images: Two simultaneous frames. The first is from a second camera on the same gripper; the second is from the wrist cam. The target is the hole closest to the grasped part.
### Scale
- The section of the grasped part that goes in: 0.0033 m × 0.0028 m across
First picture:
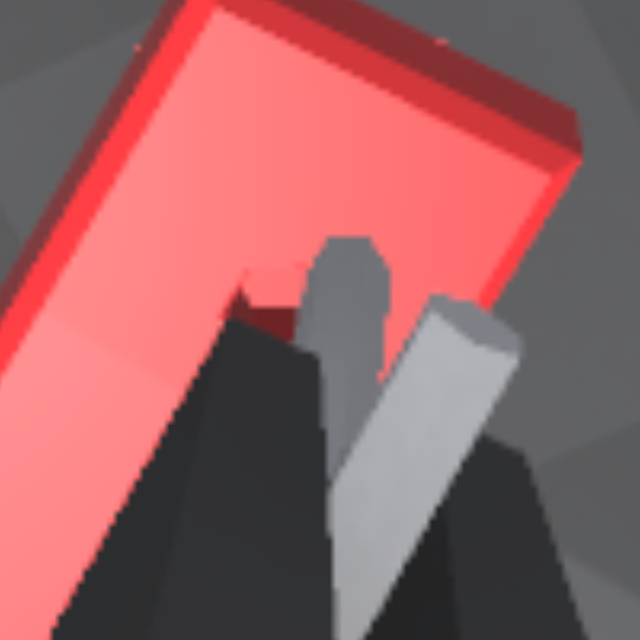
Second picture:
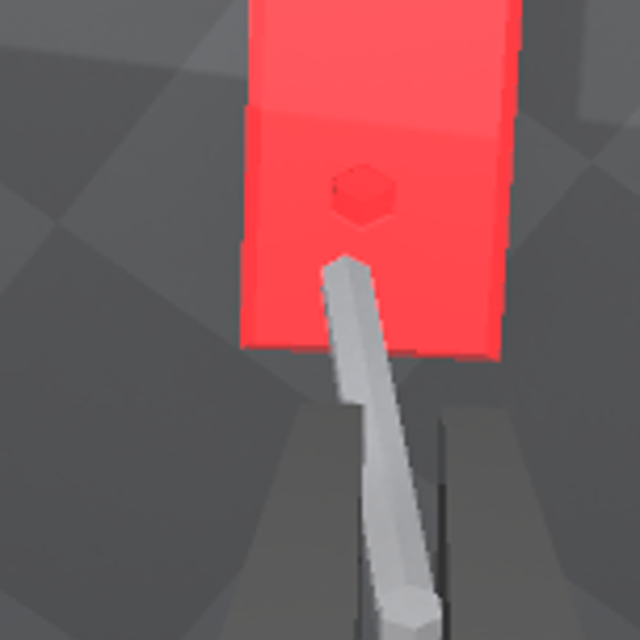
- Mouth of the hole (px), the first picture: [278, 314]
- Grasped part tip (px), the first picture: [349, 273]
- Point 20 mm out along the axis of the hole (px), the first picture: [276, 603]
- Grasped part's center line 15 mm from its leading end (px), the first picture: [326, 425]
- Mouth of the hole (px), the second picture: [362, 197]
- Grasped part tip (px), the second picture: [344, 277]
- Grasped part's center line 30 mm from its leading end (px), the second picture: [403, 601]
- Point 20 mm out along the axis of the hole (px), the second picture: [355, 353]
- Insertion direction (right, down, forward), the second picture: [0.04, -0.27, 0.96]
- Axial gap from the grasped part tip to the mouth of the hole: 3 mm
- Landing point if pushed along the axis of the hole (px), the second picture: [345, 257]
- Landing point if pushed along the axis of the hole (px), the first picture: [348, 239]
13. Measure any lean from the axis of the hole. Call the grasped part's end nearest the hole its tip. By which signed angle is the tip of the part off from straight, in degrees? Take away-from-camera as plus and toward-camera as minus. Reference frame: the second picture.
-5°
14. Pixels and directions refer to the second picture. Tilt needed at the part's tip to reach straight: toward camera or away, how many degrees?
Away, 5°
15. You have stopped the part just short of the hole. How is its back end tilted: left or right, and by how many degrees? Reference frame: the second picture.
Right, 7°
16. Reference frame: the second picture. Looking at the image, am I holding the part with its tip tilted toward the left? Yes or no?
Yes
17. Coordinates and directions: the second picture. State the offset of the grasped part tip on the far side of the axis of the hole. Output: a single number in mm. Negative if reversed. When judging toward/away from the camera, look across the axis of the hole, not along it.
4
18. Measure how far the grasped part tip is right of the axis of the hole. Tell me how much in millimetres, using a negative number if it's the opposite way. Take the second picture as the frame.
-1
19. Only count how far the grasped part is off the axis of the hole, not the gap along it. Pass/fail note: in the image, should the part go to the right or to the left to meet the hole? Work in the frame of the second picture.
To the right
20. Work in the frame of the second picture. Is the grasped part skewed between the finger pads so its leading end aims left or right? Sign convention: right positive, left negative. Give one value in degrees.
-7
